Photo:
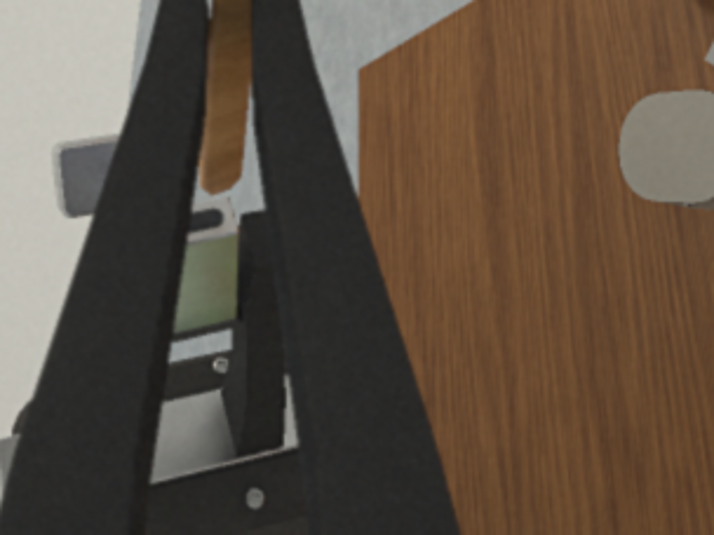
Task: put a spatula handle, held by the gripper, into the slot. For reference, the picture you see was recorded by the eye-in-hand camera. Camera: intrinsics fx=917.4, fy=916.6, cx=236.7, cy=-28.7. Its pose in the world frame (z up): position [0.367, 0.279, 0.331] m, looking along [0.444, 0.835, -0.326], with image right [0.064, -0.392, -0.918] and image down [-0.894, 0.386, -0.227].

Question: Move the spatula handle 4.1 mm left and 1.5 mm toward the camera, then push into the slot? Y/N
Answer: No. Swing the spatula handle's tail end 6° away from the camera, pivoting on its leading end. Turn it 7° clockwise, as seen from its tail end. Then make that move, and guide it straight in.
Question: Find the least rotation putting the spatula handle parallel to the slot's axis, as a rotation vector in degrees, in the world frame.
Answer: [-2, 2, 6]
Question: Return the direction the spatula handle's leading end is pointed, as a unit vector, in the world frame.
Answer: [-0.26, 0.90, -0.35]
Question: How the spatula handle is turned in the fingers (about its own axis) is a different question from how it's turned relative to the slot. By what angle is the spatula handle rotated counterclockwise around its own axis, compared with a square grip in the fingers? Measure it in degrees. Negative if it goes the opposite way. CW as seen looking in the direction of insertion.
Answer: 22
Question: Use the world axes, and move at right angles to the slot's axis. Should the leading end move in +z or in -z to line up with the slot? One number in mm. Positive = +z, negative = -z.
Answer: 3.9
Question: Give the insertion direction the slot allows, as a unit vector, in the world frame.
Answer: [-0.35, 0.86, -0.37]
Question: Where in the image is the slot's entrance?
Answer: (199, 221)
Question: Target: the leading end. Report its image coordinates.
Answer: (220, 188)
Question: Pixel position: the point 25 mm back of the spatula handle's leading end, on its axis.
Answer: (224, 120)
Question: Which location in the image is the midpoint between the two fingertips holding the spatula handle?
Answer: (229, 0)
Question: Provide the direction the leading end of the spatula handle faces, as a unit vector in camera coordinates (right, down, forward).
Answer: [-0.04, 0.66, 0.75]
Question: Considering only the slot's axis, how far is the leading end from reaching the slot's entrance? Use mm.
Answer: 9.1 mm
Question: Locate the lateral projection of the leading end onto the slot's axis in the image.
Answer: (199, 195)
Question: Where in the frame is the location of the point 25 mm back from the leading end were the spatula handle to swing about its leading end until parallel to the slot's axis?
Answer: (221, 107)
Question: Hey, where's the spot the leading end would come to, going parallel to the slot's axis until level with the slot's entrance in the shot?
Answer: (220, 214)
